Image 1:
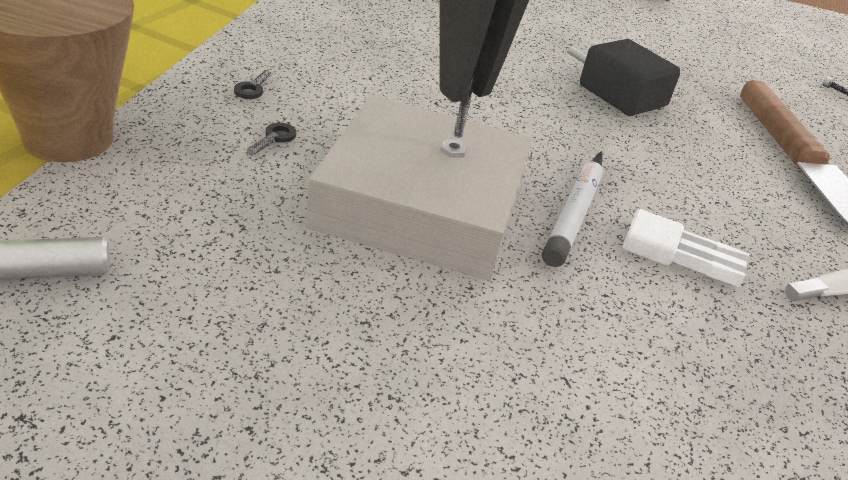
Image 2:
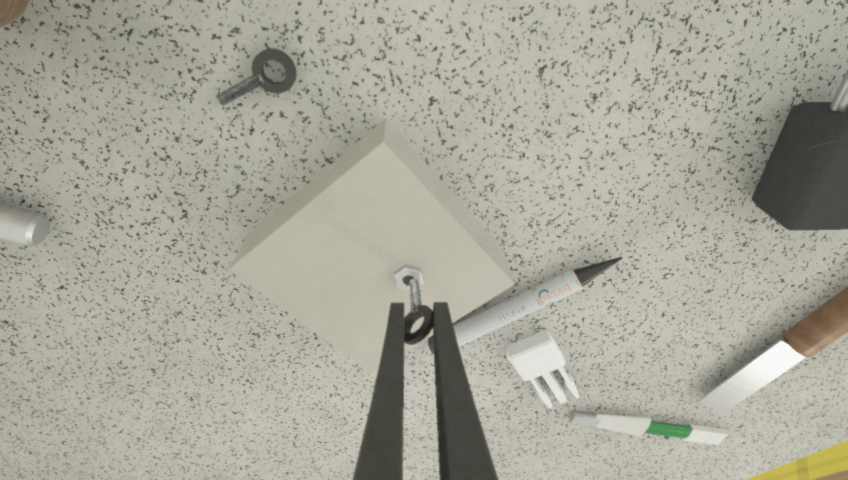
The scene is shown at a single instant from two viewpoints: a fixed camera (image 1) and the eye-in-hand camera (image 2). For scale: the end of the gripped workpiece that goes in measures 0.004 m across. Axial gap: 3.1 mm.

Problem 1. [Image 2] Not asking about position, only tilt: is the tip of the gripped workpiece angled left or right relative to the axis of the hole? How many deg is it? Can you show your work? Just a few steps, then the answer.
Tip at (415, 282)
20 mm back along its center line: (417, 322)
If it were straight, that would be at (416, 321)
The difference has a component of 0.8 px right
At about 3.15 px/mm, that's 0.8 / 3.15 = 0.3 mm
Its rear end leans asin(0.3 / 20) = 1° that way, so its tip points left
So: 1° left
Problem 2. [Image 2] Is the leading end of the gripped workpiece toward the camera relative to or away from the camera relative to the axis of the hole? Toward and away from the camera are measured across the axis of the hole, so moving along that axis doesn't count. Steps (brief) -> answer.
Image 2: tip at (415, 282), hole at (408, 280)
Image 1: tip at (457, 135), hole at (454, 145)
Let g be the gap along the axis, d the offset away from image 2's camera, and s the offset to the right in image 2
s ≈ 2.4 mm
In image 2 it looks 0.5 mm out along the axis: 0.62 g + 0.79 d - 0.01 s = 0.5
In image 1 it looks 4.2 mm out along the axis: 0.86 g - 0.37 d + 0.34 s = 4.2
Solving: g = 3.2 mm, d = -1.8 mm
So: toward
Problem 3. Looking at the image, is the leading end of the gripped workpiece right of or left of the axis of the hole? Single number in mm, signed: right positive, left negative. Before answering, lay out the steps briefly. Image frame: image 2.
Tip at (415, 282), hole at (408, 280)
Gap along the axis ≈ 3.1 mm
Pushed straight in, it lands at (415, 276)
Its miss has a component of 6.5 px right
Scale that way ≈ 2.78 px/mm
Offset = 6.5 / 2.78 = 2.3 mm
So: 2.3
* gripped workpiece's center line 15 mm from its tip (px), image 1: (465, 102)
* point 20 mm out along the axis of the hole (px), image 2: (408, 318)
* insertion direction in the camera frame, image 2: [-0.05, -0.55, 0.83]
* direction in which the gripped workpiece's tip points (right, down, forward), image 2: [-0.06, -0.57, 0.82]
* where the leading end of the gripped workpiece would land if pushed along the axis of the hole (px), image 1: (456, 142)
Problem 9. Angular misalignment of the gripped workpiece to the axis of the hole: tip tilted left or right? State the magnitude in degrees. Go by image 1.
1° left
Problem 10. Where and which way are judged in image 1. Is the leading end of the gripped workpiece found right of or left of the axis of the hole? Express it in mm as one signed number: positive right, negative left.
0.5
